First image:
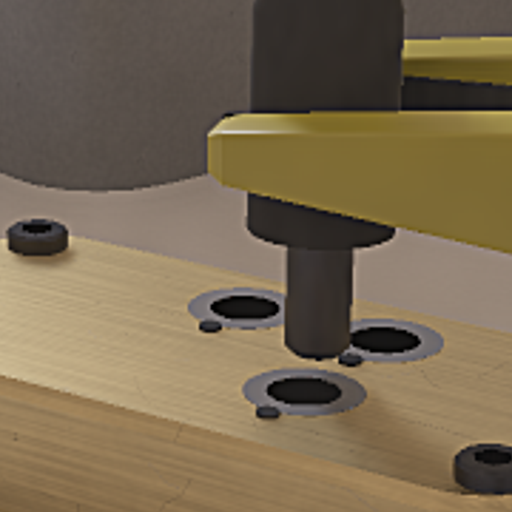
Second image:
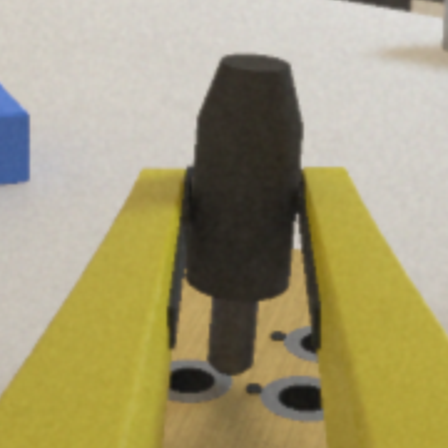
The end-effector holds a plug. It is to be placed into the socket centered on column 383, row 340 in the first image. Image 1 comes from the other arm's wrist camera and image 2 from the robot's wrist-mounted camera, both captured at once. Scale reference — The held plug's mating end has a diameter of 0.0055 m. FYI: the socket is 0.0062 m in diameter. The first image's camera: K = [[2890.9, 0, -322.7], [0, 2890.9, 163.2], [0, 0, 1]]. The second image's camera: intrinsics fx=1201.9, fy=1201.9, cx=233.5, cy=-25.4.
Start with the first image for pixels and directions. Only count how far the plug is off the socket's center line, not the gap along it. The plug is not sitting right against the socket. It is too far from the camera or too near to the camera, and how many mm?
Too near to the camera, by 7 mm.

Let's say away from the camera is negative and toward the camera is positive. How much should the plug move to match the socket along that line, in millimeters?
-7 mm

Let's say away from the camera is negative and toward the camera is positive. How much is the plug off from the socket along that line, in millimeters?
+7 mm

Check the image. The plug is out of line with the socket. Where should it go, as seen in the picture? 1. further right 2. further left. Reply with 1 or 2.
1

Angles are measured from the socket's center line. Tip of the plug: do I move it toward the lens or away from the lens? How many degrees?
Away from the lens, 3°

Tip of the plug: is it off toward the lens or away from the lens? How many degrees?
Toward the lens, 3°
